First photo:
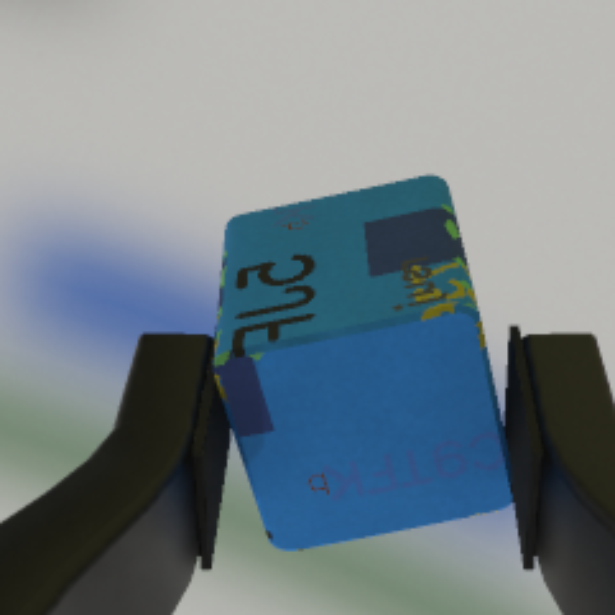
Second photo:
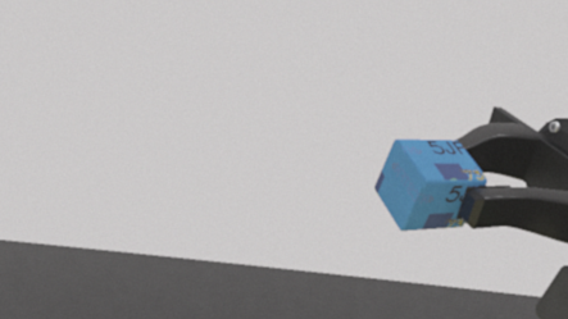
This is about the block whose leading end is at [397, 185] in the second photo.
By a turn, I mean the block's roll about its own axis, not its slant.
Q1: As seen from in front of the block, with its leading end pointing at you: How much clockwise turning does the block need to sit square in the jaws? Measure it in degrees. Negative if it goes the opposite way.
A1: -12

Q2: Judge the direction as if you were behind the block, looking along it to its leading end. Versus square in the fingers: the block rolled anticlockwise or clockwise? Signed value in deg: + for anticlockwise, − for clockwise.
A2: 12
